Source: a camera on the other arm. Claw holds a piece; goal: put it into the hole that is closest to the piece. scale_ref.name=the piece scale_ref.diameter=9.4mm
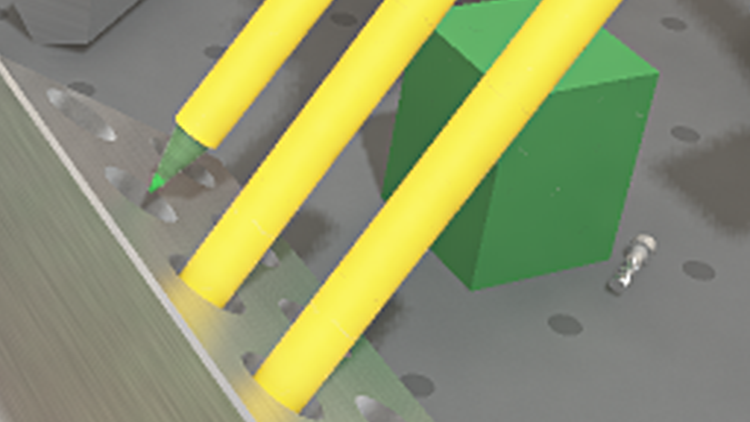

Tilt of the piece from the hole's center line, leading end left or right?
Left
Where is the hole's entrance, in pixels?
(140, 193)
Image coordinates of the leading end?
(150, 190)
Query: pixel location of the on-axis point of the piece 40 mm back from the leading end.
(284, 19)
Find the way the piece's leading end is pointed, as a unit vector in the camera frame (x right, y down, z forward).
[-0.59, 0.78, 0.21]
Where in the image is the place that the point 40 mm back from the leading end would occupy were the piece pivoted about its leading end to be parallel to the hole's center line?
(278, 16)
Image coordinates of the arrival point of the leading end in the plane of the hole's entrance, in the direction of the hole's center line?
(147, 195)
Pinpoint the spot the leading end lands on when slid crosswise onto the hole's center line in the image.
(143, 189)
